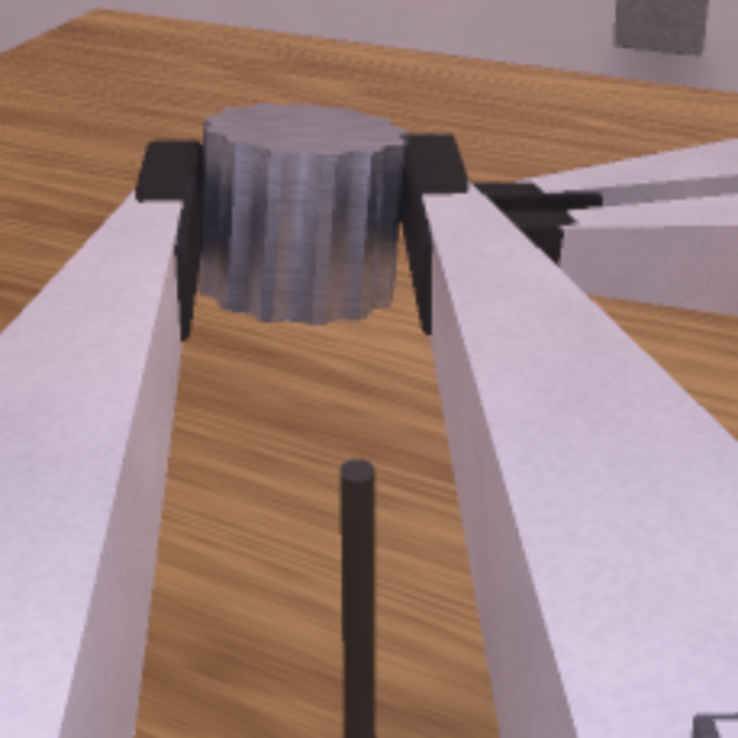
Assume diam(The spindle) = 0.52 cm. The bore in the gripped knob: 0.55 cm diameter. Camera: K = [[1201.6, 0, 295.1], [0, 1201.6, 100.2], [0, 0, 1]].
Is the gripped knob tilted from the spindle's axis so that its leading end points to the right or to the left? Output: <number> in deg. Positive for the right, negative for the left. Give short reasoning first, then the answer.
Leading end at (295, 284)
20 mm back along its center line: (304, 150)
If it were straight, that would be at (291, 157)
The difference has a component of 12.4 px to the right
At about 7.23 px/mm, that's 12.4 / 7.23 = 1.7 mm
Its back end leans asin(1.7 / 20) = 5° that way, so its leading end points to the left
=> -5
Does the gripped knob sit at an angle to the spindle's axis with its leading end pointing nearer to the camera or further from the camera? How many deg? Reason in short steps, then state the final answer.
Leading end at (295, 284)
20 mm back along its center line: (304, 150)
If it were straight, that would be at (291, 157)
The difference has a component of 8.7 px further from the camera
At about 2.93 px/mm, that's 8.7 / 2.93 = 3.0 mm
Its back end leans asin(3.0 / 20) = 9° that way, so its leading end points nearer to the camera
=> 9° nearer
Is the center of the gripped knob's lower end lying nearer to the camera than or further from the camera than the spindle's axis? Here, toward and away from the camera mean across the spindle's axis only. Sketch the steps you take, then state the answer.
Leading end at (295, 284), spindle at (357, 470)
Gap along the axis ≈ 29.4 mm
Pushed straight on, it lands at (300, 454)
Its miss has a component of 16.9 px further from the camera
Scale that way ≈ 4.29 px/mm
Offset = 16.9 / 4.29 = 3.9 mm
=> Further
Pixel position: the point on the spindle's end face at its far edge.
(356, 459)
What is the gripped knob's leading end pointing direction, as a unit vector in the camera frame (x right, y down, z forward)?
[-0.06, 0.97, 0.22]
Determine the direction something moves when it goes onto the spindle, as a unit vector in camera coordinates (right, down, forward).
[0.03, 0.93, 0.36]
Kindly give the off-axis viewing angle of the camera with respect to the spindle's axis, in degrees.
52
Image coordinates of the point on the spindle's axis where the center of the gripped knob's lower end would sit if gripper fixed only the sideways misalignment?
(355, 298)
